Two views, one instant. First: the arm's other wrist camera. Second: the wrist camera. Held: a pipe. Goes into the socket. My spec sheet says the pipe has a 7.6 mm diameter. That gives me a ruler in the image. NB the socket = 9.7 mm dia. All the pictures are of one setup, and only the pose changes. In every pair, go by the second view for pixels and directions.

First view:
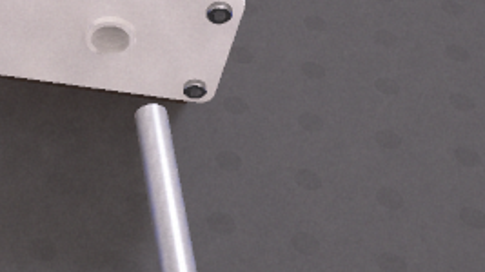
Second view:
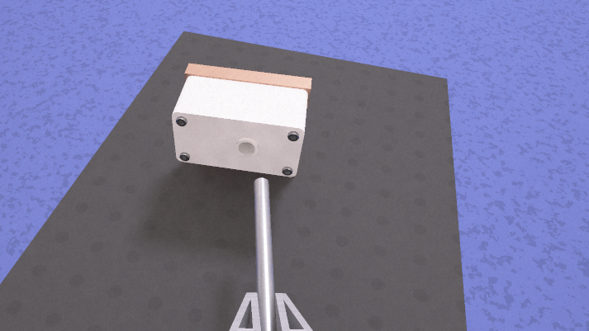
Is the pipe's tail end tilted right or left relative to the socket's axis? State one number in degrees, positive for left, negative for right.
-9

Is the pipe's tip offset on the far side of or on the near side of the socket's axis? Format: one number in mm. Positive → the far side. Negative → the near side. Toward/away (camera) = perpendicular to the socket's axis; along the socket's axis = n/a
+0.9

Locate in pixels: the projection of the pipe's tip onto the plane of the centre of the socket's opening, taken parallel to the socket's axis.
[266, 153]

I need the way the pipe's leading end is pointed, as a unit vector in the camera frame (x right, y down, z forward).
[0.00, -0.74, 0.67]

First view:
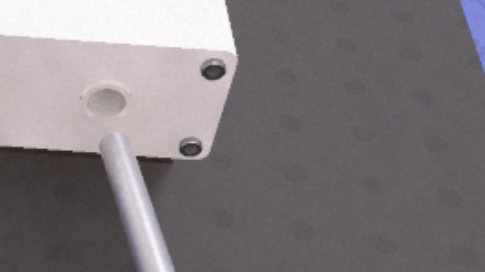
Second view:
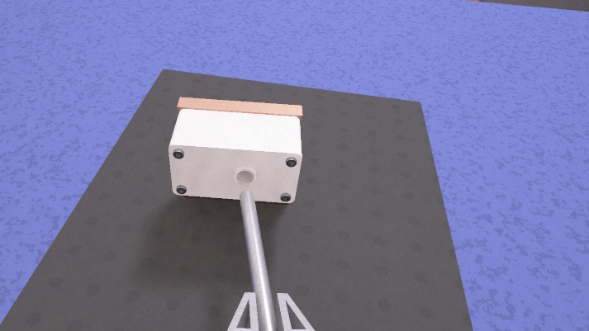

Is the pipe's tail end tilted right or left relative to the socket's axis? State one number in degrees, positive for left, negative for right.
-9

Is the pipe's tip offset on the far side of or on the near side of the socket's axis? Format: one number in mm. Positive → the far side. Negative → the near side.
+2.1

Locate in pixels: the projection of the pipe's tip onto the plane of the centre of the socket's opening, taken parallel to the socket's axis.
[247, 180]

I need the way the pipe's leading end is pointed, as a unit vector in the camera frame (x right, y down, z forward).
[-0.09, -0.63, 0.77]

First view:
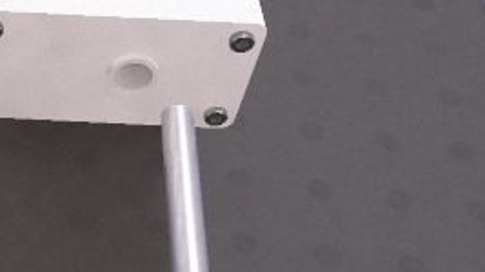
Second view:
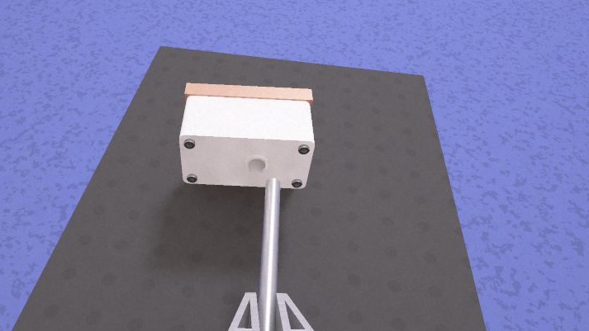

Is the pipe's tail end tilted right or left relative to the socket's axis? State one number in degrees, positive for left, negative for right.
+3

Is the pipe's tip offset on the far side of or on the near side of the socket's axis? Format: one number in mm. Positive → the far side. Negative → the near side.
-2.5

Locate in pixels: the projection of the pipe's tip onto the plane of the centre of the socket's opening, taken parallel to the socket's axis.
[272, 161]

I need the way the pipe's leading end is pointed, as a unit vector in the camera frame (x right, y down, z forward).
[0.09, -0.74, 0.67]

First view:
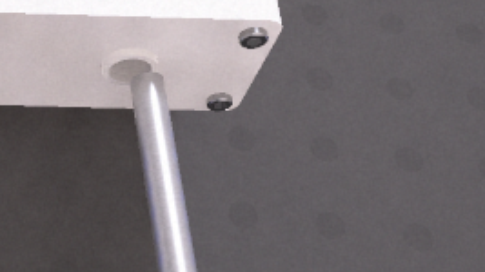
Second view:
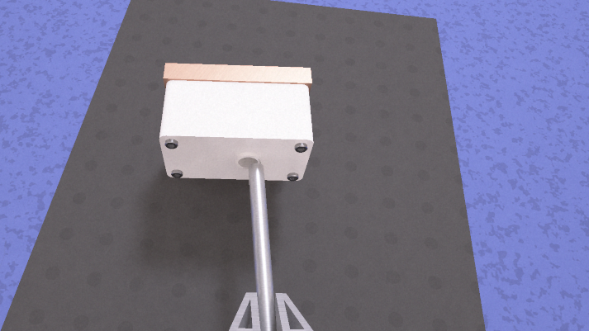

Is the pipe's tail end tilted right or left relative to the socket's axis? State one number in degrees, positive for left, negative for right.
-3

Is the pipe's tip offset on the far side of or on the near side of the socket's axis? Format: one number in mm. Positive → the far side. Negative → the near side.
+1.8

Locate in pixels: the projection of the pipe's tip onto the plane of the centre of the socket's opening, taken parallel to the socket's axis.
[255, 164]

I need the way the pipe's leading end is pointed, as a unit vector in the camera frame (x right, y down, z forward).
[-0.04, -0.86, 0.50]
